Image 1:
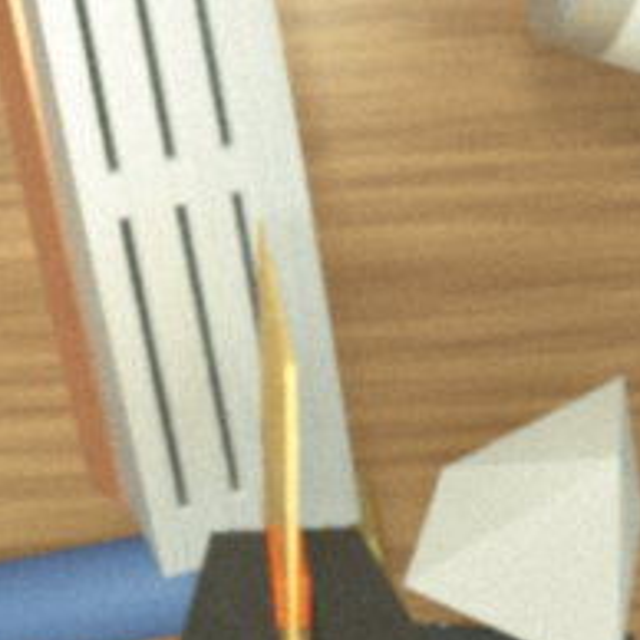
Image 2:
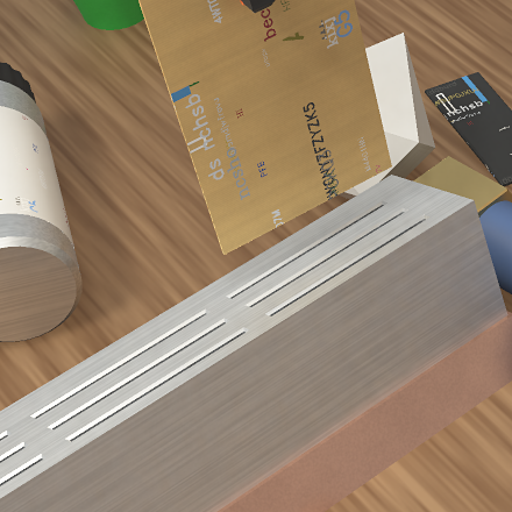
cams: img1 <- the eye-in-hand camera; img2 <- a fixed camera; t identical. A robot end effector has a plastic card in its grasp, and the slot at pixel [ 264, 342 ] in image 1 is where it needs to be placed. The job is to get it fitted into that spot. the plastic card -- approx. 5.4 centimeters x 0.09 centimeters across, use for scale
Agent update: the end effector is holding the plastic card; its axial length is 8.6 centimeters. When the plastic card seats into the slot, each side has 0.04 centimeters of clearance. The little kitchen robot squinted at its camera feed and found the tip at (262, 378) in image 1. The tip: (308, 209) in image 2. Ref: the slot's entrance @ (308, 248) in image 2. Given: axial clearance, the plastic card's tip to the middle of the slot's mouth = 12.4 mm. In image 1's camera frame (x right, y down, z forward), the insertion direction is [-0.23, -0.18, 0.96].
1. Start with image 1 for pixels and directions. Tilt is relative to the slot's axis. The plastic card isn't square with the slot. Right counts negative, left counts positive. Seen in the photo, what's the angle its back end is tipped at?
14°
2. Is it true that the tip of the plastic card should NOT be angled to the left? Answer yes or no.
no
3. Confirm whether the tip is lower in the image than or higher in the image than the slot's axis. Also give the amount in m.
Lower, 0.0027 m
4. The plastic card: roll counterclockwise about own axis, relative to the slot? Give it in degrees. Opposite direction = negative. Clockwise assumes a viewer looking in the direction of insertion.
-9
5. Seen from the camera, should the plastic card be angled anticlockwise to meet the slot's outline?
Yes
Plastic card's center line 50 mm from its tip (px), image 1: (276, 490)
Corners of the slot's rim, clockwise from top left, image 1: (233, 198), (242, 196), (292, 474), (284, 477)
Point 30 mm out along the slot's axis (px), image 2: (274, 153)
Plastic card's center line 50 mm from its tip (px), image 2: (266, 57)
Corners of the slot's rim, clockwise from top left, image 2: (231, 294), (379, 203), (382, 204), (234, 295)
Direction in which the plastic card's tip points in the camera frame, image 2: [0.14, 0.67, 0.73]
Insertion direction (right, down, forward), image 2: [0.25, 0.80, 0.55]
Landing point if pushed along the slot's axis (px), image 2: (322, 248)
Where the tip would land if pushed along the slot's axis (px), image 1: (243, 358)
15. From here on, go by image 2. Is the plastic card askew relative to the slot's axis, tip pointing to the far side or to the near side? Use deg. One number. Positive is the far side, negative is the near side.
14
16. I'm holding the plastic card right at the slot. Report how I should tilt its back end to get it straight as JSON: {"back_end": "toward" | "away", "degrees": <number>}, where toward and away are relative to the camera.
{"back_end": "away", "degrees": 14}
